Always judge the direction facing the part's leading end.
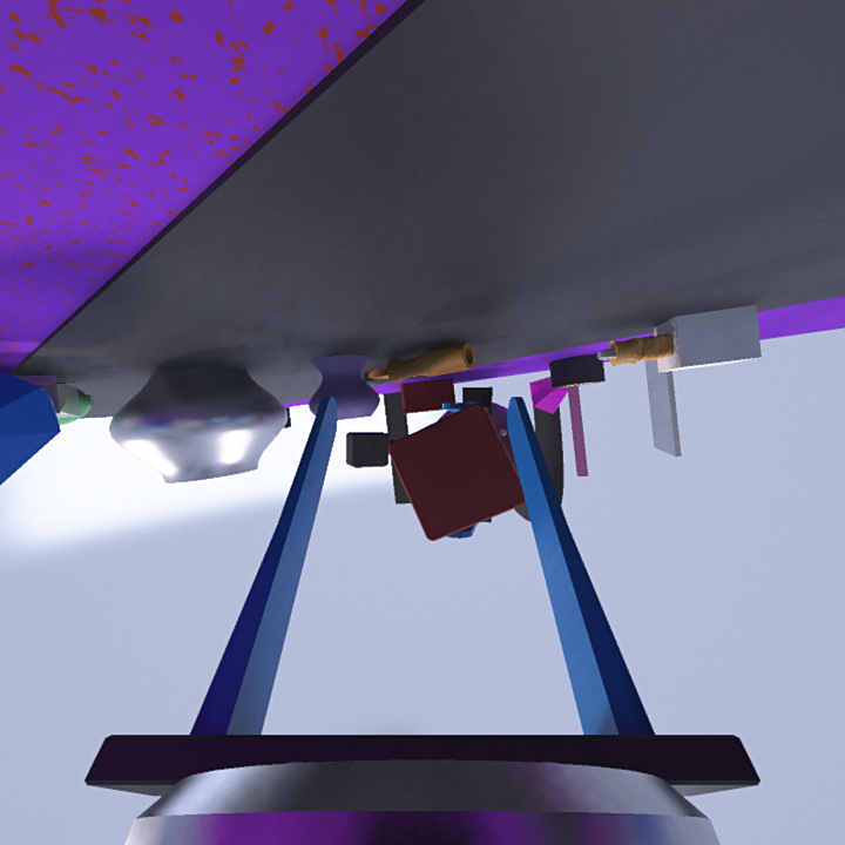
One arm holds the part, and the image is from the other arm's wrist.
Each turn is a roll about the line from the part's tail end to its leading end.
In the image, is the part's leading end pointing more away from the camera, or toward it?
Toward

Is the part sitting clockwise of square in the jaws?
No

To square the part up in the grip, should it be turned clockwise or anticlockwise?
Clockwise
